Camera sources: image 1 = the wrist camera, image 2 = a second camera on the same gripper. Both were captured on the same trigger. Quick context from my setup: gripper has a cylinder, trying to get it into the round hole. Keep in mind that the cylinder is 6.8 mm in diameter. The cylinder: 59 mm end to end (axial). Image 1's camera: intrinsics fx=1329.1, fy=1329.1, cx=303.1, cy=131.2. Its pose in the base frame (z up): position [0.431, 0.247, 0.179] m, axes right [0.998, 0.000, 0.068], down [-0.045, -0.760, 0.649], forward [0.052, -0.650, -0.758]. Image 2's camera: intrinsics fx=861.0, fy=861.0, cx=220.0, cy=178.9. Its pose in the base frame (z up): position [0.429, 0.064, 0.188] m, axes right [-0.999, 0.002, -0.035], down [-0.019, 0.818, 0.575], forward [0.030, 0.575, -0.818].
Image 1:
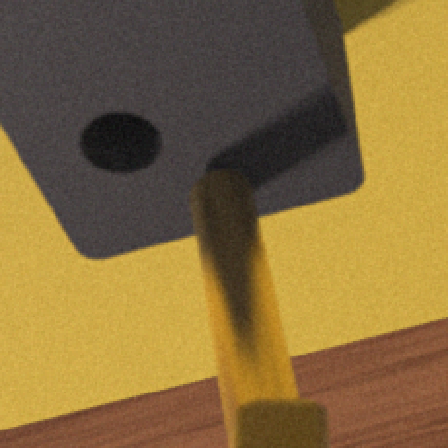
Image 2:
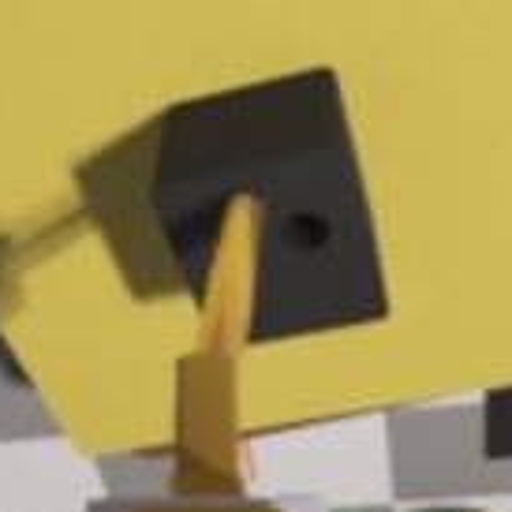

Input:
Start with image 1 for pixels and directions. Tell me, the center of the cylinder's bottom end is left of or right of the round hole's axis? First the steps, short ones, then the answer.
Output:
Tip at (220, 192), round hole at (120, 143)
Gap along the axis ≈ 1.7 mm
Pushed straight in, it lands at (220, 181)
Its miss has a component of 99.7 px right
Scale that way ≈ 9.43 px/mm
Offset = 99.7 / 9.43 = 10.6 mm
Answer: right

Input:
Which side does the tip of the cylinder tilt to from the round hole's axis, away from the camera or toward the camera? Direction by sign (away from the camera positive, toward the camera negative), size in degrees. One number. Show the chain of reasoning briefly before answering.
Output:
Tip at (220, 192)
20 mm back along its center line: (245, 323)
If it were straight, that would be at (224, 334)
The difference has a component of 10.4 px toward the camera
At about 6.97 px/mm, that's 10.4 / 6.97 = 1.5 mm
Its rear end leans asin(1.5 / 20) = 4° that way, so its tip points away from the camera
Answer: +4

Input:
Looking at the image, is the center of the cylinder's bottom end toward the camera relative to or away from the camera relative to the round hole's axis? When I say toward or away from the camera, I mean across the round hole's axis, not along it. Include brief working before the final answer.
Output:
Image 1: tip at (220, 192), round hole at (120, 143)
Image 2: tip at (244, 208), round hole at (304, 232)
Let g be the gap along the axis, d the offset away from image 1's camera, and s the offset to the right in image 1
s ≈ 10.6 mm
In image 1 it looks 4.7 mm out along the axis: 0.66 g + 0.75 d - 0.04 s = 4.7
In image 2 it looks -4.5 mm out along the axis: 0.63 g - 0.77 d - 0.14 s = -4.5
Solving: g = 1.7 mm, d = 5.3 mm
Answer: away

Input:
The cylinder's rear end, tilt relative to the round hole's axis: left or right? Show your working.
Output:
Tip at (220, 192)
20 mm back along its center line: (245, 323)
If it were straight, that would be at (224, 334)
The difference has a component of 20.2 px right
At about 10.46 px/mm, that's 20.2 / 10.46 = 1.9 mm
Its rear end leans asin(1.9 / 20) = 5° that way, so its tip points left
Answer: right
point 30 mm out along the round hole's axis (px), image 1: (108, 367)
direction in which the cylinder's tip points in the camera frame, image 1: [-0.17, -0.59, 0.79]
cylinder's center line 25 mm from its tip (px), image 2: (224, 323)
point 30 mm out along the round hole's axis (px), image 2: (313, 365)
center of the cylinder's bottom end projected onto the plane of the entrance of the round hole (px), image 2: (244, 202)

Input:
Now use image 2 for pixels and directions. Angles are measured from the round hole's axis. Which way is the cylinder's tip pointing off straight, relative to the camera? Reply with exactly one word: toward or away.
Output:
toward
